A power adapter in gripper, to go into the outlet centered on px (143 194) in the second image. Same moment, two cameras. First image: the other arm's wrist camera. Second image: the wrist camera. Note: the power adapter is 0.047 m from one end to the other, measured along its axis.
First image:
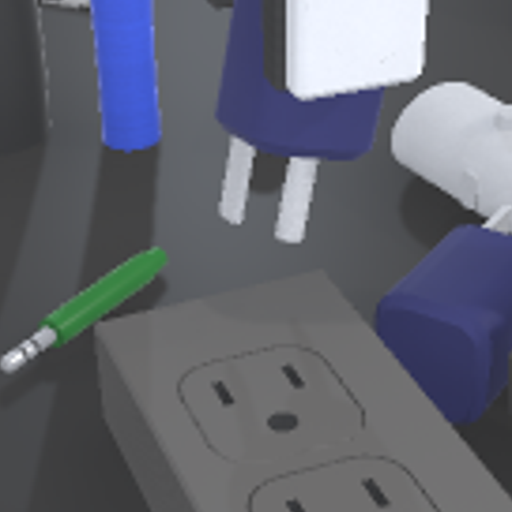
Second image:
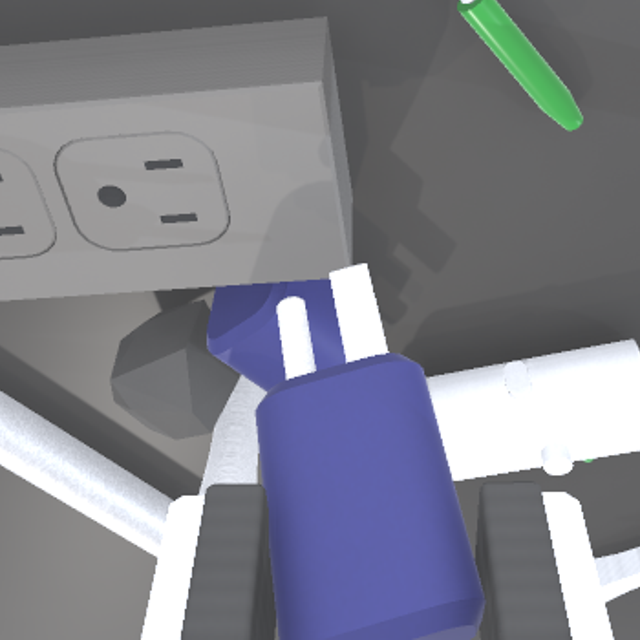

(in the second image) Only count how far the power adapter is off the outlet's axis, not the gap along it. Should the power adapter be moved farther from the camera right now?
No
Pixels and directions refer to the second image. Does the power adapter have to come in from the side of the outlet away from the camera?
Yes
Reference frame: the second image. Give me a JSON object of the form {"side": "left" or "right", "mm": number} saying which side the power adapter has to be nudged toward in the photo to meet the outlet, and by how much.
{"side": "left", "mm": 34.3}
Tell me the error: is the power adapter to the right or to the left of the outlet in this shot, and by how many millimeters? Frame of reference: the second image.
To the right, 34.3 millimeters
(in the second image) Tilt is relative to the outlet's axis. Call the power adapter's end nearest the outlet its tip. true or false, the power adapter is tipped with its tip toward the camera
true
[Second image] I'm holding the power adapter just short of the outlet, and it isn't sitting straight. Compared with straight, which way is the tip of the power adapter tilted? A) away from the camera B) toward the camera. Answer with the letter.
B
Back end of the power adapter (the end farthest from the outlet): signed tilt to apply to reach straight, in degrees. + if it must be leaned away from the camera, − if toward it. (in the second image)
-12°
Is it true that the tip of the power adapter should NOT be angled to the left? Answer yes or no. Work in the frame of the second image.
yes
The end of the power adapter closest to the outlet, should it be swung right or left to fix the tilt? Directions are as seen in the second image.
It should be swung right.
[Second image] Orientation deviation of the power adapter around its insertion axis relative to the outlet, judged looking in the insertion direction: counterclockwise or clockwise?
counterclockwise
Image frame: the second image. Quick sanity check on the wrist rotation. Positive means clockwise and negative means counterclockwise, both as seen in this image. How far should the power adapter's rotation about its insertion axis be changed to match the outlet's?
3°
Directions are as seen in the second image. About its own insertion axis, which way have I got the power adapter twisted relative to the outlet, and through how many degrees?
Counterclockwise, through 3 degrees.
